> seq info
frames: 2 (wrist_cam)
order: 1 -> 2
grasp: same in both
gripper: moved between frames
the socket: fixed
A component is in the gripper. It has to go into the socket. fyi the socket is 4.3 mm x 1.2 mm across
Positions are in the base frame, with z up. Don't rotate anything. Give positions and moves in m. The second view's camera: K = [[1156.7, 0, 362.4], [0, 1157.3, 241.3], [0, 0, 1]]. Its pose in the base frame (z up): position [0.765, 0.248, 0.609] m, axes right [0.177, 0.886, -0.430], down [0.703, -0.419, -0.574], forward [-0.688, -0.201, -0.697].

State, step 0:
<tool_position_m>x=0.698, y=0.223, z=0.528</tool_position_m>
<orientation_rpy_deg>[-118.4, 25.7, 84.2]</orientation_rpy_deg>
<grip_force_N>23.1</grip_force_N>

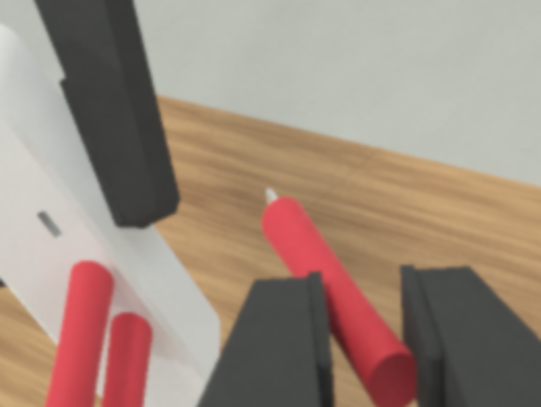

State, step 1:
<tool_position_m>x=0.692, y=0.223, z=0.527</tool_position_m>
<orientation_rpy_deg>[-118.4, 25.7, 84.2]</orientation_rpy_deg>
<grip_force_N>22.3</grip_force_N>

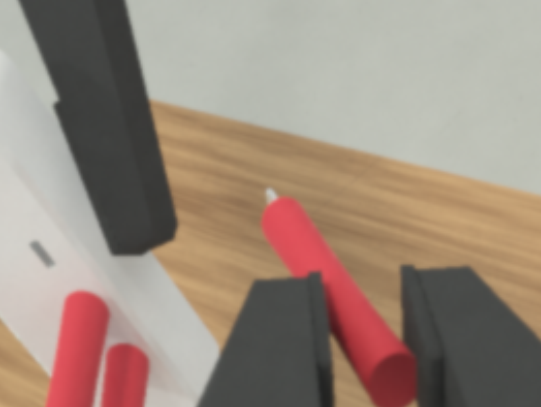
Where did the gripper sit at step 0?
x=0.698, y=0.223, z=0.528
